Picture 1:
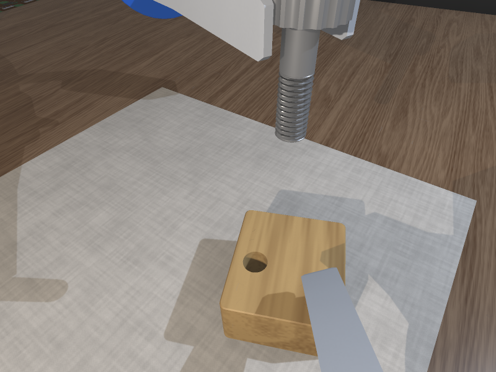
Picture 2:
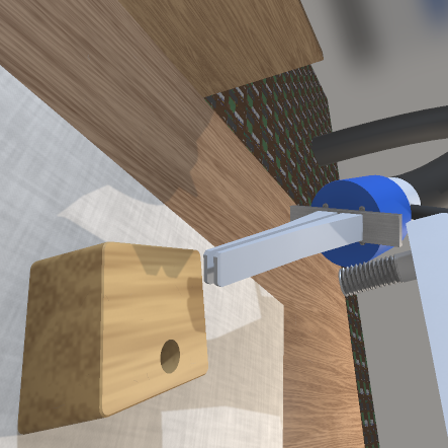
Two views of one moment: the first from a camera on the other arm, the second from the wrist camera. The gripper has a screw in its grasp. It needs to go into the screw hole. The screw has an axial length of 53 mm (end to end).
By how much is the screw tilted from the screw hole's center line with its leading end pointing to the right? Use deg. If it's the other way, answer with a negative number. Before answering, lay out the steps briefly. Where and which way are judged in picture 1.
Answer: Leading end at (290, 134)
30 mm back along its center line: (298, 54)
If it were straight, that would be at (296, 55)
The difference has a component of 1.8 px to the right
At about 3.16 px/mm, that's 1.8 / 3.16 = 0.6 mm
Its tail end leans asin(0.6 / 30) = 1° that way, so its leading end points to the left
Final answer: -1

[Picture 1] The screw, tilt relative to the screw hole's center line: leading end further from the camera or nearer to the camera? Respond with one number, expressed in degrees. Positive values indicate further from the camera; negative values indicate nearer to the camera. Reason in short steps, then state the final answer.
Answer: If it were straight, the screw would be seen about 55° from end-on
It's seen about 57° from end-on
Its tail end leans 57 - 55 = 2° further from the camera, so its leading end points nearer to the camera
Final answer: -2

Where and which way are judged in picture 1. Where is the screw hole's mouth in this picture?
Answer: (255, 261)

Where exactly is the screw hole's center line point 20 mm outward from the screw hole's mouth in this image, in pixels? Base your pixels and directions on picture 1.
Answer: (255, 239)

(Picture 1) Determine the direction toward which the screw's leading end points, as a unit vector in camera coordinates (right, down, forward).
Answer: [0.00, 0.75, 0.66]

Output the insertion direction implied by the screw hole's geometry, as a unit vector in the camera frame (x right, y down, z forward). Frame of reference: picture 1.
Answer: [0.02, 0.73, 0.69]

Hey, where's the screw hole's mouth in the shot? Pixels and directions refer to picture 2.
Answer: (170, 356)

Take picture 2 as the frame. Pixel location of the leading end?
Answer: (342, 282)

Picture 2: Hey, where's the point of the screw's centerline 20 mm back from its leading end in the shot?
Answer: (387, 271)

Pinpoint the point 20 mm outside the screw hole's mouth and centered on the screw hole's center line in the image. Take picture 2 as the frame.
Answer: (211, 346)

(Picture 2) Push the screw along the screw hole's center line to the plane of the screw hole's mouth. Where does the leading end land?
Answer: (165, 324)

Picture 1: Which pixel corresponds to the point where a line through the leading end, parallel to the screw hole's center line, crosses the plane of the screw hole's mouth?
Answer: (279, 261)

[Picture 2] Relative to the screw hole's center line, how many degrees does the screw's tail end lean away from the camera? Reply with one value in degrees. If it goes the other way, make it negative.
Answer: -2
